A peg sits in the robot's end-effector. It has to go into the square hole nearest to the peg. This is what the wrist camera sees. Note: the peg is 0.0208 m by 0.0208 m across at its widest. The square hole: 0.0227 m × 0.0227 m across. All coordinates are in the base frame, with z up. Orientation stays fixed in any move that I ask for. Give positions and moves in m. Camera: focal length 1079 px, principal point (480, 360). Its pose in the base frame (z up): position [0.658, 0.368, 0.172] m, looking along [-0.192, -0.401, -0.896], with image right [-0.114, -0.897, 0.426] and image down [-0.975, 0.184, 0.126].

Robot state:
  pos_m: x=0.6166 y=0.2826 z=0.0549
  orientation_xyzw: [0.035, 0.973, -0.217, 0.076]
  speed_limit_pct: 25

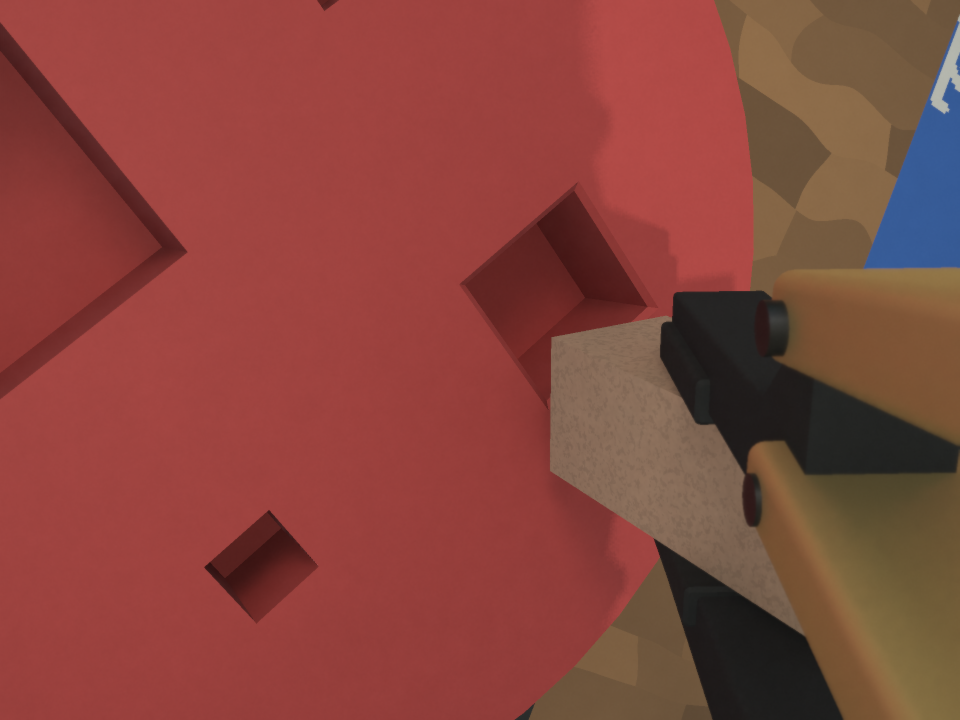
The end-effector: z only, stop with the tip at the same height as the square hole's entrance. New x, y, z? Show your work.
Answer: Now at x=0.6166 y=0.2826 z=0.0549
Move by x=0.0000 y=0.0000 z=-0.0049
x: 0.6166 + 0.0000 = 0.6166
y: 0.2826 + 0.0000 = 0.2826
z: 0.0549 - 0.0049 = 0.0500
Answer: x=0.6166 y=0.2826 z=0.0500
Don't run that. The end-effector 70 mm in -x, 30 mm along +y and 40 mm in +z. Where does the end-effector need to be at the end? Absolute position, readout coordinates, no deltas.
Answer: x=0.5466 y=0.3126 z=0.0949
